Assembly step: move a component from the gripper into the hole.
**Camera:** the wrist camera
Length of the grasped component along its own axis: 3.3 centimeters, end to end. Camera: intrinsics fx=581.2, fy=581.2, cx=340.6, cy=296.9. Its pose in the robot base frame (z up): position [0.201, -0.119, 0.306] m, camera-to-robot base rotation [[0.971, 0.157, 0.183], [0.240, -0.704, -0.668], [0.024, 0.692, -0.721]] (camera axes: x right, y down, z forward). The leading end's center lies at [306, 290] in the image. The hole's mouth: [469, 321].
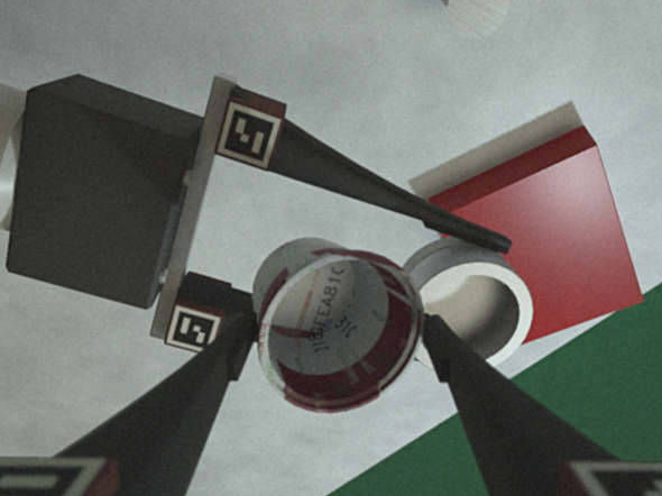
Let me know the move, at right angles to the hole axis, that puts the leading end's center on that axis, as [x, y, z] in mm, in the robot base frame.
[59.0, -8.7, 2.7]

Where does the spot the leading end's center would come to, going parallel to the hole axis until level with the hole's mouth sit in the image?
[304, 269]

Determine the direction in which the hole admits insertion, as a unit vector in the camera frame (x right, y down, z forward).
[-0.09, -0.46, 0.88]

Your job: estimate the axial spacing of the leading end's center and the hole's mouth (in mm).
15.0 mm

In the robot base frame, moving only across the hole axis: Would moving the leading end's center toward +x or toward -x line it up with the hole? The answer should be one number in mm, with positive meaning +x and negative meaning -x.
59.0

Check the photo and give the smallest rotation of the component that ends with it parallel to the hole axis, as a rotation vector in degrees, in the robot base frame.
[8, -13, 4]

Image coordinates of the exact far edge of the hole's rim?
[480, 361]

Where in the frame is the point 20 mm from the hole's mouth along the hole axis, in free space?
[487, 353]

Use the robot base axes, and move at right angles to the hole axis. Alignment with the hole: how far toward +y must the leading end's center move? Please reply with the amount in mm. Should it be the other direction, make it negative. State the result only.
-8.7

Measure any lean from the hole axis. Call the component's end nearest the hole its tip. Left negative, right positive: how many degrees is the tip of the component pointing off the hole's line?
-16°

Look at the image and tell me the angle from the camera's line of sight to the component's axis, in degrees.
27 degrees

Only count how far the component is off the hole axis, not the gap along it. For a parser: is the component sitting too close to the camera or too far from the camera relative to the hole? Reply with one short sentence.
It is too close to the camera.

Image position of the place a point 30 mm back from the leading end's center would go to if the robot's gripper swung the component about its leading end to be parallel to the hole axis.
[311, 344]

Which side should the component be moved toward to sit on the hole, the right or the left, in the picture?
right

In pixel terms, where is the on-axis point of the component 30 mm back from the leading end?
[342, 332]

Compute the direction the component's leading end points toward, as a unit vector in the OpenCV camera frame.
[-0.35, -0.36, 0.87]

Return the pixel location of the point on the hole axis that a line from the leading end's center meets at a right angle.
[482, 345]
